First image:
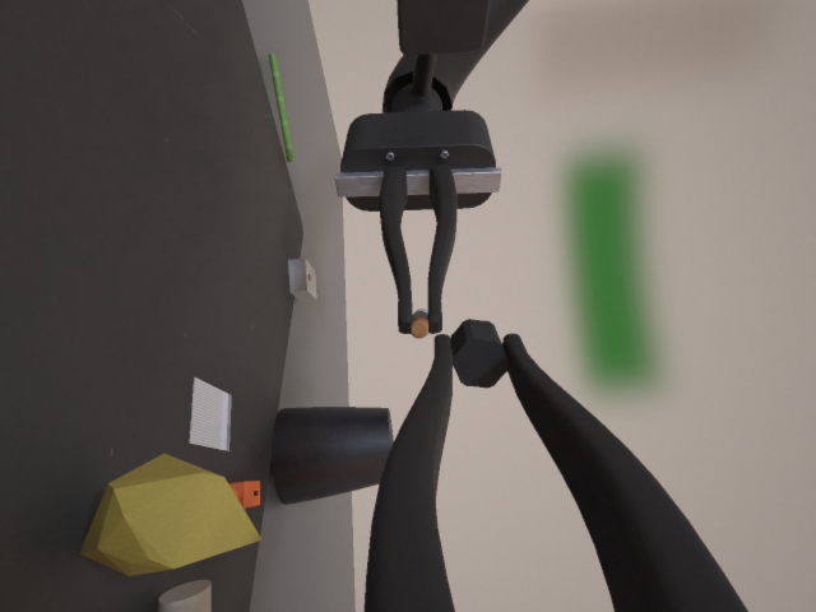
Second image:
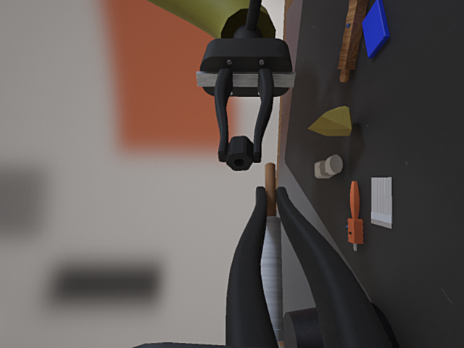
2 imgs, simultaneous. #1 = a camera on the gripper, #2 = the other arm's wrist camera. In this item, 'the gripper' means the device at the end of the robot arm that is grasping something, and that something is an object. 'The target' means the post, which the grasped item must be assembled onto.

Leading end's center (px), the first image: [475, 341]
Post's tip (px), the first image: [419, 329]
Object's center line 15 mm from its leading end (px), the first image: [479, 357]
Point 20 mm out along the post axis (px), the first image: [417, 332]
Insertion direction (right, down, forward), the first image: [0.05, -0.01, 1.00]
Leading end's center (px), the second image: [239, 162]
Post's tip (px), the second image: [270, 164]
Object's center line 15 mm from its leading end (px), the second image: [240, 149]
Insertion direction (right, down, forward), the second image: [-0.05, 0.91, -0.41]
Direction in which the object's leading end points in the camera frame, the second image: [-0.07, 0.73, -0.68]
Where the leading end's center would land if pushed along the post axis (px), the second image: [239, 166]
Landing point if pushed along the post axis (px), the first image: [474, 340]
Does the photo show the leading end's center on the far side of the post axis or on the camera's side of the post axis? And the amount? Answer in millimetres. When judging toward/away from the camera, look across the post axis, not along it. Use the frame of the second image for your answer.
4.4 mm to the far side
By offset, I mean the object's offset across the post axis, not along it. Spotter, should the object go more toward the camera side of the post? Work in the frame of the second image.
Yes
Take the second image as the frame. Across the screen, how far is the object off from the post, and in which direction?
22.9 mm to the left
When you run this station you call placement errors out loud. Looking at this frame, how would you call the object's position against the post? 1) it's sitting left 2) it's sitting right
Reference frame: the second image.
1
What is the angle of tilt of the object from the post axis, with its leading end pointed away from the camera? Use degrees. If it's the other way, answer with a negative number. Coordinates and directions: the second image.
-18.8
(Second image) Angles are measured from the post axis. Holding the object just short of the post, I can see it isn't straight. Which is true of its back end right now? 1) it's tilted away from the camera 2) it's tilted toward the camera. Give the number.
1
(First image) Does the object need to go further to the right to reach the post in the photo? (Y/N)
N
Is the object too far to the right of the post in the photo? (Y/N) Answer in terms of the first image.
Y
